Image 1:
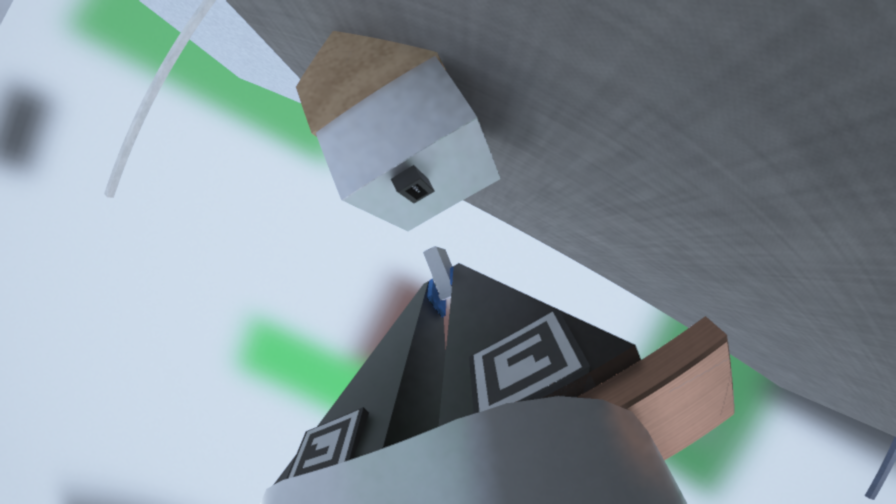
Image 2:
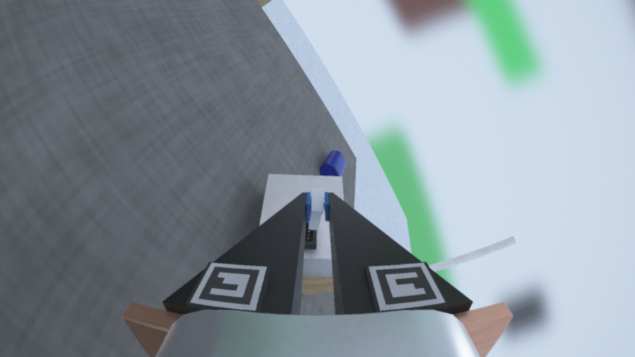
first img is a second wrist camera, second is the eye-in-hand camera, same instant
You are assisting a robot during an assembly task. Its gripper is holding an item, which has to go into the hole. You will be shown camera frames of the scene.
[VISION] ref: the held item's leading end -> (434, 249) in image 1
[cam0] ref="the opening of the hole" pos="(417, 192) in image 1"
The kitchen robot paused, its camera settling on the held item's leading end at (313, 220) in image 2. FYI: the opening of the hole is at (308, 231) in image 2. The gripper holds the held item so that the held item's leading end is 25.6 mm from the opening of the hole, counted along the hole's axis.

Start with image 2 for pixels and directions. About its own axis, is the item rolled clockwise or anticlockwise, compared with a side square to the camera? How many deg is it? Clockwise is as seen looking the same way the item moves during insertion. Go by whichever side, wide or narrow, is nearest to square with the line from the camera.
8° anticlockwise

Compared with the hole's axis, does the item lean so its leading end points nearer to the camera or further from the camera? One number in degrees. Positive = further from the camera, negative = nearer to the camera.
-3

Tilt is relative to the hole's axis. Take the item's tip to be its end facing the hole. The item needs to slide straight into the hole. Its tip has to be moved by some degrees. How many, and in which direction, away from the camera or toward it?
3 degrees, away from the camera.

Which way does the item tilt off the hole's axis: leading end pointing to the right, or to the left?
Left

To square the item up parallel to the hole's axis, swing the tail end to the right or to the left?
Left

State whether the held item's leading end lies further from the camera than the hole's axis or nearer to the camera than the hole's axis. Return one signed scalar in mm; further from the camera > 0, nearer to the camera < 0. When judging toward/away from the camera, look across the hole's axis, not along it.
-7.0

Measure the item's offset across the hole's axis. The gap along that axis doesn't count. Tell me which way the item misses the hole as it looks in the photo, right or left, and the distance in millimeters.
Right, 2.5 millimeters

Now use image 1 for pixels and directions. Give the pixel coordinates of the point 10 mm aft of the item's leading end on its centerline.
(444, 275)

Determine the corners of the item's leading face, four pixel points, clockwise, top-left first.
(422, 251), (435, 245), (445, 248), (433, 253)

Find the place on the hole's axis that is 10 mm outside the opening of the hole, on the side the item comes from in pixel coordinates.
(427, 213)

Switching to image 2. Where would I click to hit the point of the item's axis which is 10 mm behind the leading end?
(315, 208)

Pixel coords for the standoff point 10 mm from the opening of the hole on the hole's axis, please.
(308, 223)

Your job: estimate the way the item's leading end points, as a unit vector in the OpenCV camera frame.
[-0.12, 0.69, 0.71]

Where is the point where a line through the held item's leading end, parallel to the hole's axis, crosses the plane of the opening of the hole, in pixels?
(312, 241)

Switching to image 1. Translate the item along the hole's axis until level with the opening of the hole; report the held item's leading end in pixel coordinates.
(405, 190)
